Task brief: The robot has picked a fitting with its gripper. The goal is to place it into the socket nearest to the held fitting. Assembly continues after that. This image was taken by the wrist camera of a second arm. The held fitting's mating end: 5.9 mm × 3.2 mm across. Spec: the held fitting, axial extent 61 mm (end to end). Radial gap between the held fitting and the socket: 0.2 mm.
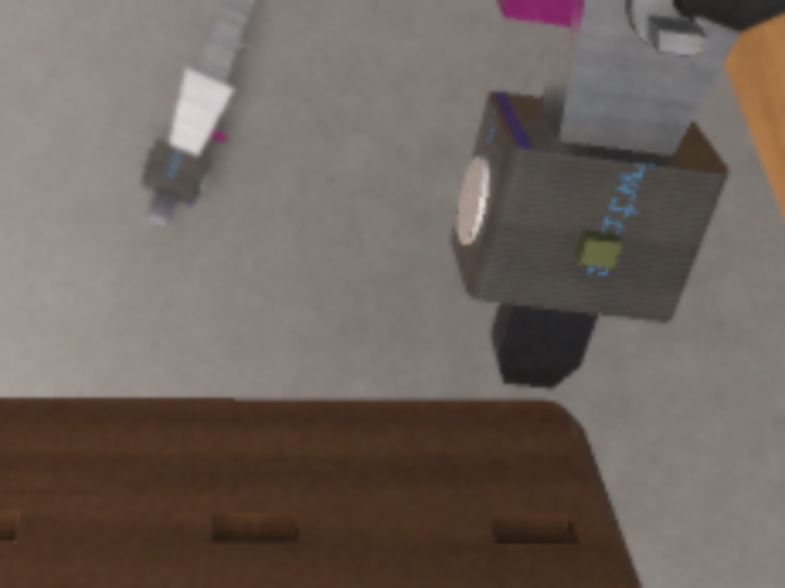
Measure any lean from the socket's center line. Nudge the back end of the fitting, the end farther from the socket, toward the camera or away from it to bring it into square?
Toward the camera
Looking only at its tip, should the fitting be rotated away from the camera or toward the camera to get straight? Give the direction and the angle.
Away from the camera, 3°
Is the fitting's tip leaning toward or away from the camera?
It's leaning toward the camera.
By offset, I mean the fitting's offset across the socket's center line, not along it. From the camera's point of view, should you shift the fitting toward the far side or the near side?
The near side
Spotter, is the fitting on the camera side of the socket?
No
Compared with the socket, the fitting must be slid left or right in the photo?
Right
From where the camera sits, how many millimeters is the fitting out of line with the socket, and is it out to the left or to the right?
2.7 mm, to the left
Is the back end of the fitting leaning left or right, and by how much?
Right, 6°
